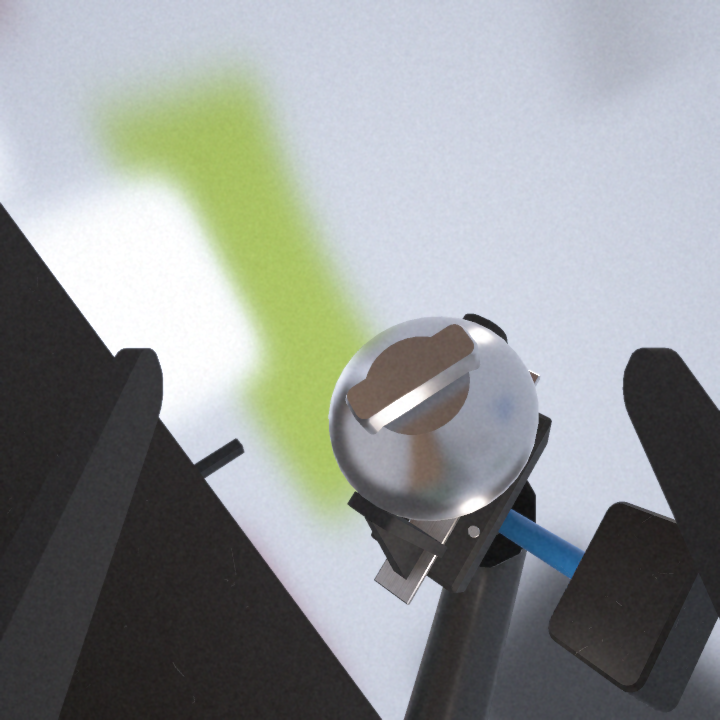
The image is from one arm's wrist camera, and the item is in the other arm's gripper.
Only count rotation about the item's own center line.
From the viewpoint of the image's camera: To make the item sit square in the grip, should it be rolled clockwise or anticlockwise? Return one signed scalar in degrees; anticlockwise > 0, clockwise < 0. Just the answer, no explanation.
27
